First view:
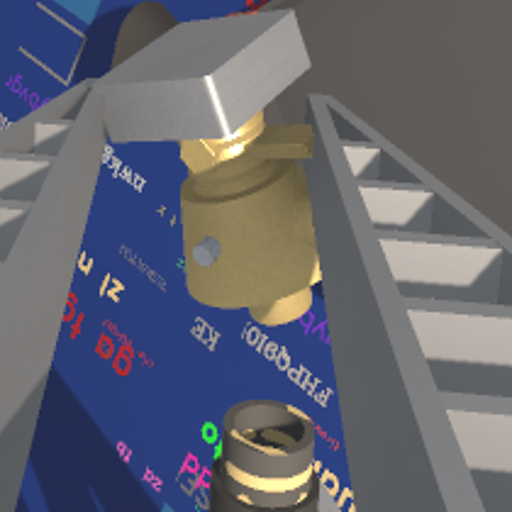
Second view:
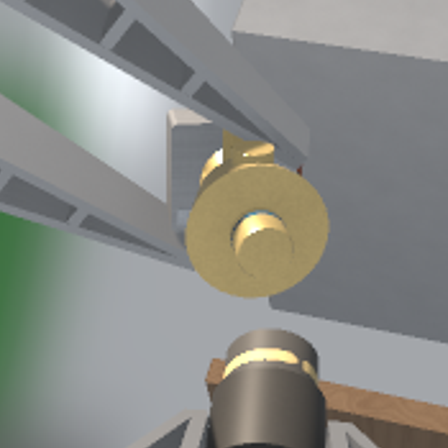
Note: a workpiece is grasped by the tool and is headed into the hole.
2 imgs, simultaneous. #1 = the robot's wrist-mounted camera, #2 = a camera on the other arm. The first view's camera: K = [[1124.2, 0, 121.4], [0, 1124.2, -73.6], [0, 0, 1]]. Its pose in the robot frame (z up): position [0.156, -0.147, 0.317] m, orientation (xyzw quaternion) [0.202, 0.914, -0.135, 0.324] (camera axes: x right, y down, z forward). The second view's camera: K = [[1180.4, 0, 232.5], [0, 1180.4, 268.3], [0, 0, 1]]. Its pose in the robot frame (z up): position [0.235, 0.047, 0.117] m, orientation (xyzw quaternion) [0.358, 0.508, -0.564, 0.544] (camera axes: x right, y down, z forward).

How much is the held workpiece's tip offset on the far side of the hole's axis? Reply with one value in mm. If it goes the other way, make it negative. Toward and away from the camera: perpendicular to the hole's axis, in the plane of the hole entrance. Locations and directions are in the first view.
-3
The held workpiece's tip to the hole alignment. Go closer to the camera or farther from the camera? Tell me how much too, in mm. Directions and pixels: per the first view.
3 mm farther
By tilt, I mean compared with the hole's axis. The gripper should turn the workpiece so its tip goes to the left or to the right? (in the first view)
So the tip goes to the left.
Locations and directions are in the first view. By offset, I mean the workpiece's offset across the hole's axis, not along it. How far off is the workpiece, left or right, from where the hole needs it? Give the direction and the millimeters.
1 mm right
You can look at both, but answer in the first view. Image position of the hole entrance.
[269, 425]
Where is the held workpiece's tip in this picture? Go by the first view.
[282, 307]
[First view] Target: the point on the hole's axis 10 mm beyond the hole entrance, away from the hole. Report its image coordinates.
[273, 370]
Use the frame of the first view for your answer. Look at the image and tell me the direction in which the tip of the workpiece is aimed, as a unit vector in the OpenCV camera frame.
[0.33, 0.93, 0.14]
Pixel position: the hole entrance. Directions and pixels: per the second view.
[272, 360]
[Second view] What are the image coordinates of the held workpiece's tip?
[265, 253]
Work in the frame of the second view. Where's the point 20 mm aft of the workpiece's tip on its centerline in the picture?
[247, 208]
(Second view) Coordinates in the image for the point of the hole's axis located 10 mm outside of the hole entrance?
[275, 316]
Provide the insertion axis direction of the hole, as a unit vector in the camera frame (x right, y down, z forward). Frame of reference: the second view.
[-0.08, 0.68, -0.72]
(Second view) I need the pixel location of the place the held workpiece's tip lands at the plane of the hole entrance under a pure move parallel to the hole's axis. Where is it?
[257, 350]
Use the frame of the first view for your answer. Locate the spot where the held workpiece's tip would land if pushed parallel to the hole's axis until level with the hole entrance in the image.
[272, 438]
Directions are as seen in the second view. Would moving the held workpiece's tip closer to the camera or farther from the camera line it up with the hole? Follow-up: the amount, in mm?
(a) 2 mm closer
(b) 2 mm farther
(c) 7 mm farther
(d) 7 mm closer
b
